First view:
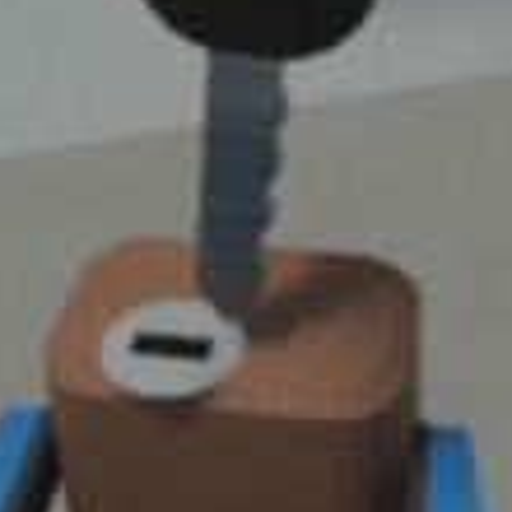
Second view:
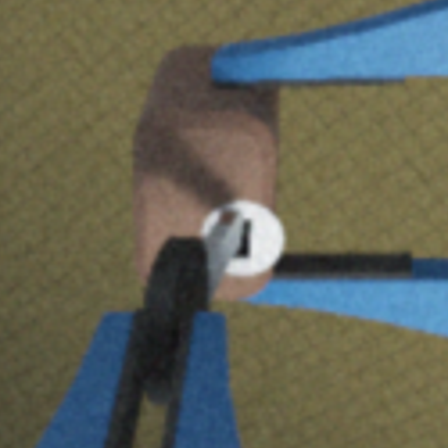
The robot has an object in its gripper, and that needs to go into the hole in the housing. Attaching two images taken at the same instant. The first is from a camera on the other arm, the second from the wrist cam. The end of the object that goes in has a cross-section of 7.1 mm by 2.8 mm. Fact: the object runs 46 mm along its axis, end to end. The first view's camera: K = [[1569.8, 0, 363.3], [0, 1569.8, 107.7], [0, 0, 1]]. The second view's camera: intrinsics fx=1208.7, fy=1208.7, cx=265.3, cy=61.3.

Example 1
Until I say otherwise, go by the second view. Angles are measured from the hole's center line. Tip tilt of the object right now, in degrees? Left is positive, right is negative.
-9°

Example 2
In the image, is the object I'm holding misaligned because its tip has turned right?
Yes

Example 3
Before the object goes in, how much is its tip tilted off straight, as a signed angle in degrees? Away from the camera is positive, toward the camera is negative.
+4°

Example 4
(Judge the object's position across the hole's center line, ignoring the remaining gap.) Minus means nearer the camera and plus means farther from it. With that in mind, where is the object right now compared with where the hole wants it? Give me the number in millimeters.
-5.8 mm

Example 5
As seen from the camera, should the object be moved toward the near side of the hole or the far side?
far

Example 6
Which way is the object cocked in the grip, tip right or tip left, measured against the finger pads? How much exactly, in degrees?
right, 7°

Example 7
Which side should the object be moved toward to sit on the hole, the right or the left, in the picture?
right

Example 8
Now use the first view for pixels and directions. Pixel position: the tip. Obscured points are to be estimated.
x=236, y=313

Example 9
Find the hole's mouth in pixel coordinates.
x=172, y=346

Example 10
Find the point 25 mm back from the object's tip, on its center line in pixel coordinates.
x=252, y=57

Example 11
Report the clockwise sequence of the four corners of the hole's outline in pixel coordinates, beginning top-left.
x=137, y=331, x=215, y=339, x=207, y=362, x=127, y=354

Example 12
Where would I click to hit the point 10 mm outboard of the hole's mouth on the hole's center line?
x=163, y=260

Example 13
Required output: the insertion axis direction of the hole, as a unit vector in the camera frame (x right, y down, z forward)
[0.01, 0.84, 0.54]

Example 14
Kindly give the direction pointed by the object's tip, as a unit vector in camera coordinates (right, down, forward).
[-0.09, 0.90, 0.42]

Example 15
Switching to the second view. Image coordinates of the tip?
x=234, y=216

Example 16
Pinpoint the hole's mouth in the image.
x=242, y=239

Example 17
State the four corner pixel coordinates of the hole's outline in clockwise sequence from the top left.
x=232, y=218, x=251, y=218, x=251, y=259, x=232, y=259

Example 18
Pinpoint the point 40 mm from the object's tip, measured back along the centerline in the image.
x=169, y=334

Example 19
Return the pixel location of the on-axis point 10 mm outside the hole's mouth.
x=238, y=269

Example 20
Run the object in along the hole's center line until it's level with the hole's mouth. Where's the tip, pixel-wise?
x=235, y=205

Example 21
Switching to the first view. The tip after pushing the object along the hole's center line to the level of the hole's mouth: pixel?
x=238, y=345
